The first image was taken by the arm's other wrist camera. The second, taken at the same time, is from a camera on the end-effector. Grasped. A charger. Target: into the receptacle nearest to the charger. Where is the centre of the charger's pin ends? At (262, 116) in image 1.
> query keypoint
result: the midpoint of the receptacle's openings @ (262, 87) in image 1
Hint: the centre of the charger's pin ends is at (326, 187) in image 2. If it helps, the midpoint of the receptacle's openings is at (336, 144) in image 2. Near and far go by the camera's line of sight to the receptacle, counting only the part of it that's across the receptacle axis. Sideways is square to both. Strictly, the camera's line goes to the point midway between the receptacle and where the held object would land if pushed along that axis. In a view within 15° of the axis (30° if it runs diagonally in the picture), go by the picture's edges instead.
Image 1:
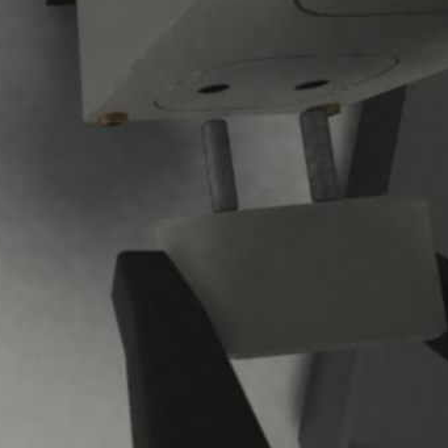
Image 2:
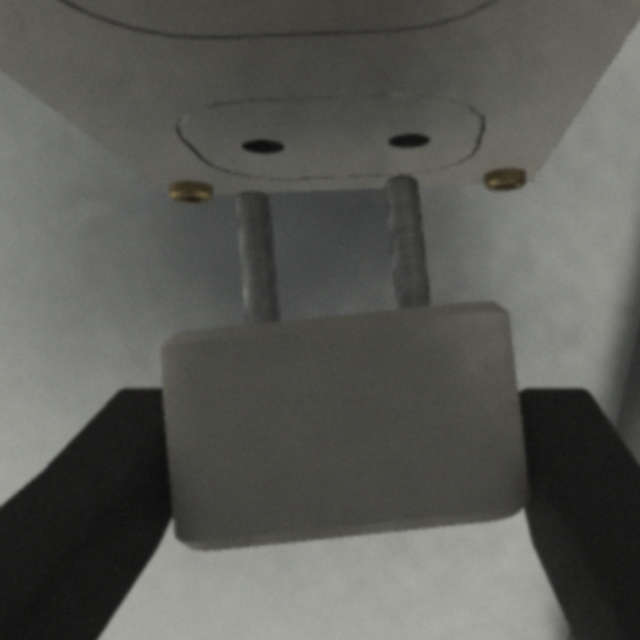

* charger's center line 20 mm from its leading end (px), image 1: (278, 220)
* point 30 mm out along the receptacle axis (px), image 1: (275, 241)
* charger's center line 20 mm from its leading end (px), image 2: (341, 343)
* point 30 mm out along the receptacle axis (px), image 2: (344, 374)
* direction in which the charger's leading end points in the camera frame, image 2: [-0.10, -0.99, 0.06]
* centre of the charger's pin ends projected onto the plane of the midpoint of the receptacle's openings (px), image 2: (325, 140)
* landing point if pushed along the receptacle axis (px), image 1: (260, 85)
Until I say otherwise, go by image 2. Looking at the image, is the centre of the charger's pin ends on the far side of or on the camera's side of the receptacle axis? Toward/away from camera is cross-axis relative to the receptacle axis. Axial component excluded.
camera's side
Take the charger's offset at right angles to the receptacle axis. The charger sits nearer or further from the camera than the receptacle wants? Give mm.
Nearer, 1.2 mm.
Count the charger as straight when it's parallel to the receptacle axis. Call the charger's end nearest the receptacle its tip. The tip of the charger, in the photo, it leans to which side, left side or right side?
left
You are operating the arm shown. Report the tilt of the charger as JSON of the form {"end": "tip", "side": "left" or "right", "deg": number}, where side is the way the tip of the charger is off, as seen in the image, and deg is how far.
{"end": "tip", "side": "left", "deg": 4}
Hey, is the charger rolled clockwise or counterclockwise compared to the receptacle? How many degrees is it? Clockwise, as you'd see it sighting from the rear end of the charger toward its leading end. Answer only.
0°
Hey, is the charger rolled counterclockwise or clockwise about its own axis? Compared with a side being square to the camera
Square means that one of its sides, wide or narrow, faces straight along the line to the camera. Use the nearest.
counterclockwise
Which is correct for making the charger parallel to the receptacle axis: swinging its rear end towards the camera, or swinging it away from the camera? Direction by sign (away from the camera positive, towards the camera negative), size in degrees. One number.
+1
